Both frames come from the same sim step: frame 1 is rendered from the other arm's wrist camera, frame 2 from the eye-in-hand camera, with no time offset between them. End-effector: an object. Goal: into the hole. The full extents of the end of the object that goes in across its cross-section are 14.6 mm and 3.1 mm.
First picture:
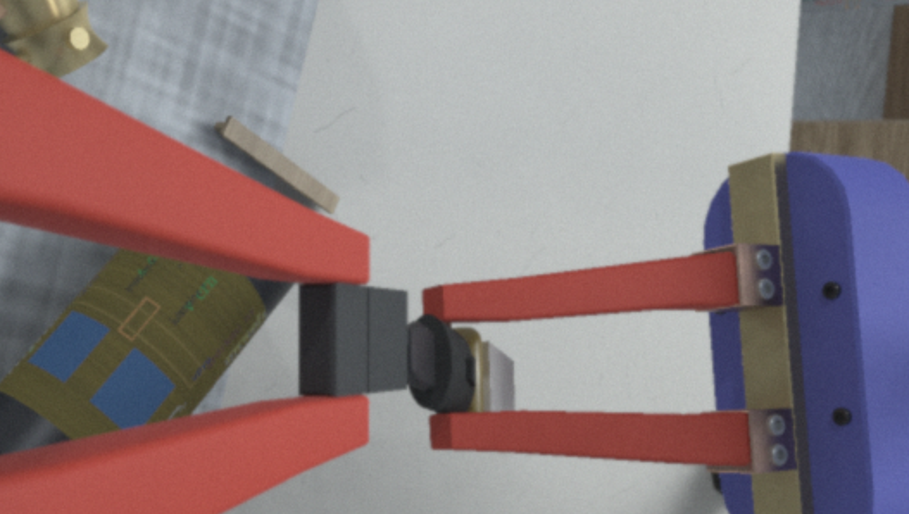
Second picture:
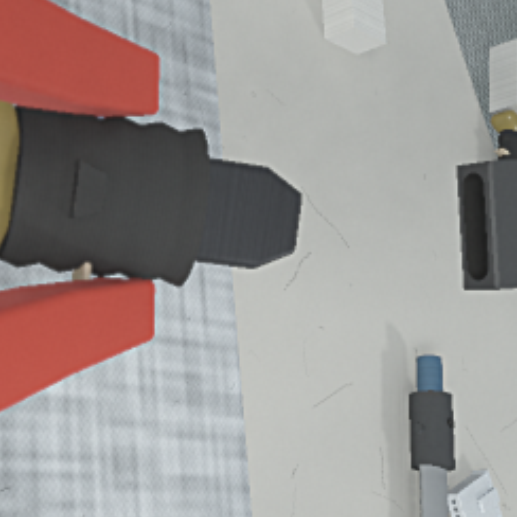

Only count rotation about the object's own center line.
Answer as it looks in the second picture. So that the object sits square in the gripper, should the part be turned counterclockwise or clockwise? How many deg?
Clockwise, 0.3 deg
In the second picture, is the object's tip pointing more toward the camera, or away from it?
Away
